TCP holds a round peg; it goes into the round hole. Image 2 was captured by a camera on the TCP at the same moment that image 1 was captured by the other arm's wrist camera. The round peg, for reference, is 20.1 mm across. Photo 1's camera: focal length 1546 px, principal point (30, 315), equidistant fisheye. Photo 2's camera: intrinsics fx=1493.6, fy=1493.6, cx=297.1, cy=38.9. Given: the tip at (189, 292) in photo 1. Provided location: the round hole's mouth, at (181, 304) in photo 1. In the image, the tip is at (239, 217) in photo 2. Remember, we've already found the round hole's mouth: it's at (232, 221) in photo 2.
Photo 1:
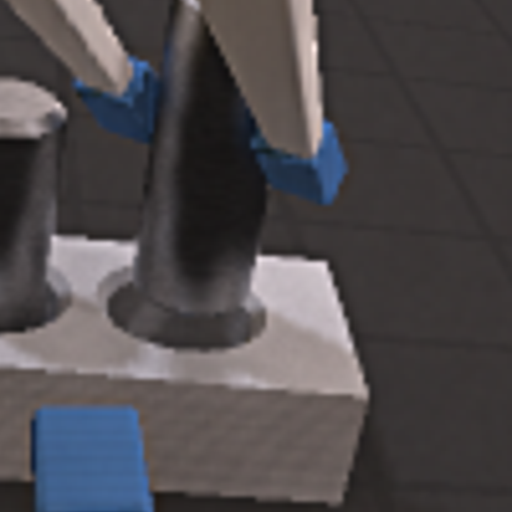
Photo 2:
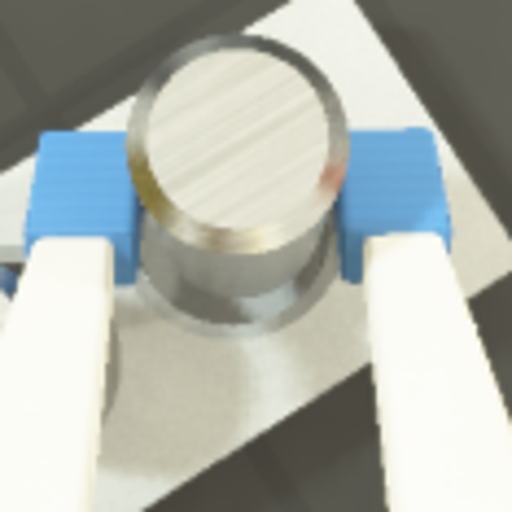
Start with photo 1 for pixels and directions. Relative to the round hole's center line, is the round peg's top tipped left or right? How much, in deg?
0°

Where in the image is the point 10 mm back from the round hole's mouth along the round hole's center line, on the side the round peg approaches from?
(190, 253)

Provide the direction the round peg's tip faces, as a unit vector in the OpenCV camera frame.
[-0.10, 0.85, 0.52]

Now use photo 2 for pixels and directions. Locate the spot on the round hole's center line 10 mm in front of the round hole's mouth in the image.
(231, 210)

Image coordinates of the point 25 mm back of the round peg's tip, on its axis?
(238, 187)

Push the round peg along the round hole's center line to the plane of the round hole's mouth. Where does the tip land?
(239, 220)

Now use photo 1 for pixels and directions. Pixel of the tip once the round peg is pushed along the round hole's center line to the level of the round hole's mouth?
(186, 306)
